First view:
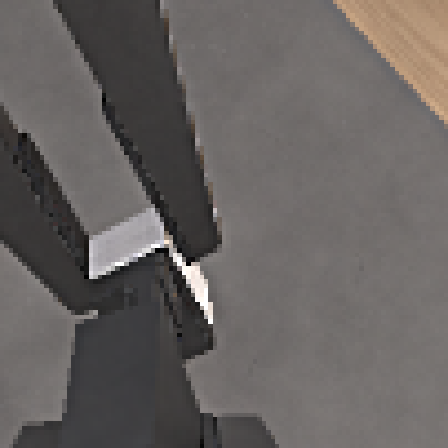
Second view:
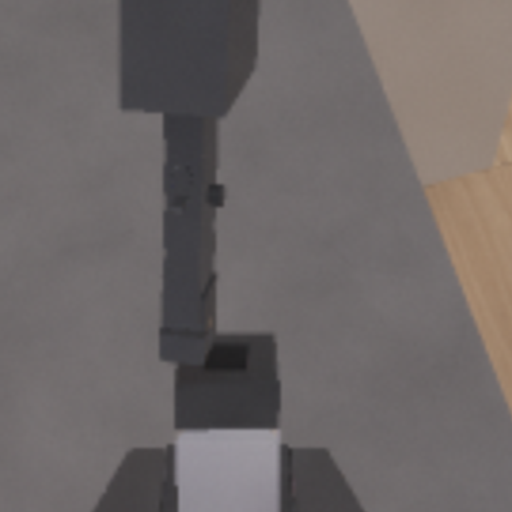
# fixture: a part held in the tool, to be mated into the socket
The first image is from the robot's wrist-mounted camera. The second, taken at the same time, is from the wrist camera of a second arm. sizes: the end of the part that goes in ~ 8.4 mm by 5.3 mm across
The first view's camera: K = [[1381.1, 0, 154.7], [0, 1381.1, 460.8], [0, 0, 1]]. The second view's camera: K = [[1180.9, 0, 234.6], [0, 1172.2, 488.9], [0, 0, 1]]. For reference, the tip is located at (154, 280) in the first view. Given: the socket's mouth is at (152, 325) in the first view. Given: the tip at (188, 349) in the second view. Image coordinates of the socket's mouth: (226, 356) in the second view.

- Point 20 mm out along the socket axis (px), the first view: (157, 393)
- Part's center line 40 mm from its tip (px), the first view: (146, 426)
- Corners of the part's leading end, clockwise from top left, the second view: (174, 334), (213, 338), (203, 365), (161, 361)
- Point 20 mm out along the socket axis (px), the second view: (225, 206)
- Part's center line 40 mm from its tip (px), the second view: (194, 3)
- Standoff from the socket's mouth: 4.9 mm
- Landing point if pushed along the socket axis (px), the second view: (189, 385)
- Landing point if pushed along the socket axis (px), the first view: (153, 265)
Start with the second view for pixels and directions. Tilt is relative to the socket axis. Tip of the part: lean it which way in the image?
Right
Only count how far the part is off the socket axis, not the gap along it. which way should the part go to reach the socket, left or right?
right
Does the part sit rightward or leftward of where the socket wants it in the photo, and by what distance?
Leftward, 4.9 mm
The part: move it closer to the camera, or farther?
Farther
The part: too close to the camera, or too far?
Too close
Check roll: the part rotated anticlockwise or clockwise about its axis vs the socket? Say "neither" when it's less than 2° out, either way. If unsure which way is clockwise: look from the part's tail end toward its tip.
Clockwise
